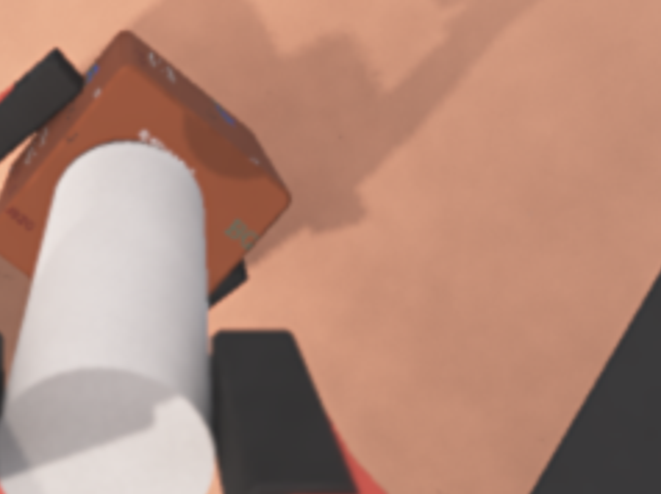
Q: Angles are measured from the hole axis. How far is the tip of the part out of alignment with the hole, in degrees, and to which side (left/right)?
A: 3 degrees, right

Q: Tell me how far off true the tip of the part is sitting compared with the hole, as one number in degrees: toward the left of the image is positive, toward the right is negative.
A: -3°

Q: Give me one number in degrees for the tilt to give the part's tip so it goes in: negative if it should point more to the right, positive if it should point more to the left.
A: +3°

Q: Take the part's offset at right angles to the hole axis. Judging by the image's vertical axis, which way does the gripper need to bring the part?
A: Down

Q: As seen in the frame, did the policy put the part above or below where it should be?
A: Above

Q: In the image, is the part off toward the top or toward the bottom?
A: Top

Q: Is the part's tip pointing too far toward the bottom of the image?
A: No

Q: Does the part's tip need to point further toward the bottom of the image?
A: Yes
